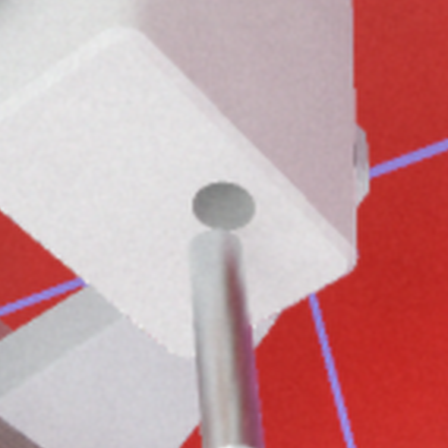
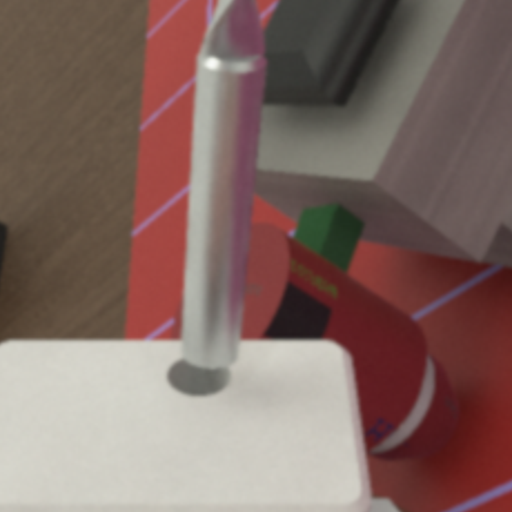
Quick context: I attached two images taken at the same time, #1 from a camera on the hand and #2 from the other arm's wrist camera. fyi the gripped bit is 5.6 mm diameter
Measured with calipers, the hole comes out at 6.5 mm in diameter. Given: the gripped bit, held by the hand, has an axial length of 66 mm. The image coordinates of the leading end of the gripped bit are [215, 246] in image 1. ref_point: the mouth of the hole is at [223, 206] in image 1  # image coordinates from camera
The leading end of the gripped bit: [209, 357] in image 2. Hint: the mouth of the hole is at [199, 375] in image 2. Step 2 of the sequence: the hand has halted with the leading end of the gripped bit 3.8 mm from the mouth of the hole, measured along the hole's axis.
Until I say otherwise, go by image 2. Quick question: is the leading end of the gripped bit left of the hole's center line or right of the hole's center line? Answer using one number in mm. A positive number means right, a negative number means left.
1
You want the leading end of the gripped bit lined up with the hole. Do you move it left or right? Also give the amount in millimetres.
Left, 1 mm
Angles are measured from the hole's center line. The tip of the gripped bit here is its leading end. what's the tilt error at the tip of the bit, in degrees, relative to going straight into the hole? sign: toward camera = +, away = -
+4.6°
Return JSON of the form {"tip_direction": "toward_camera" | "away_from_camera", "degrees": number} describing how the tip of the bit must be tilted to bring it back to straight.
{"tip_direction": "away_from_camera", "degrees": 4.6}
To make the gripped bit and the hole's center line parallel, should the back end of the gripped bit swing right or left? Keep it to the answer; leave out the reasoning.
Left
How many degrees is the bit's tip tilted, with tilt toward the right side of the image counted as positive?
-3.6°
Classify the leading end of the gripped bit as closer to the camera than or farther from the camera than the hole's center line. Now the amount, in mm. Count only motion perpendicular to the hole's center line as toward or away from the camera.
Closer, 2 mm
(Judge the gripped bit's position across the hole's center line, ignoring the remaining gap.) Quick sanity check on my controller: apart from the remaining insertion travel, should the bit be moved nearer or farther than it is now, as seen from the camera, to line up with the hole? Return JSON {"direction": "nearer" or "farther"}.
{"direction": "farther"}
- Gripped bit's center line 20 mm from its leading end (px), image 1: [228, 392]
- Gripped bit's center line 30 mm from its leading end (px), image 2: [232, 47]
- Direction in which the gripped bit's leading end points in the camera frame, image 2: [-0.06, 0.78, 0.62]
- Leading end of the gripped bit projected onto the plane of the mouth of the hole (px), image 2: [209, 387]
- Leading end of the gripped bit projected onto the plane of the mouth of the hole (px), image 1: [216, 221]
